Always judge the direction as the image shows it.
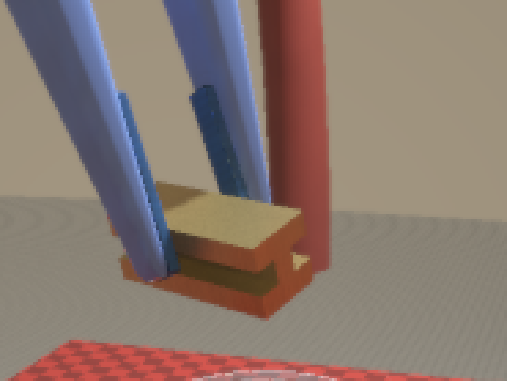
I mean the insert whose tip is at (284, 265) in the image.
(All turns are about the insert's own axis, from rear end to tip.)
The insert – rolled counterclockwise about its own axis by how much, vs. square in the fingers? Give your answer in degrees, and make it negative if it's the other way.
18
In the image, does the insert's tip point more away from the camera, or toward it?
Toward
